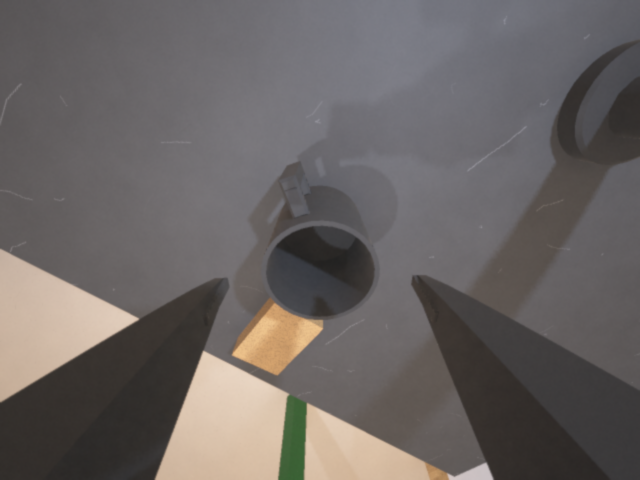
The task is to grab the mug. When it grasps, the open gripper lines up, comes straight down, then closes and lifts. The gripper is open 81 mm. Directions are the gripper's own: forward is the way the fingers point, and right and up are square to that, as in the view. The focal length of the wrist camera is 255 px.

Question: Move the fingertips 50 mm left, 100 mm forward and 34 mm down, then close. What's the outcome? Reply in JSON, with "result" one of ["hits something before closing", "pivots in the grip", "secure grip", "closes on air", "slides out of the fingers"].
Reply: {"result": "secure grip"}
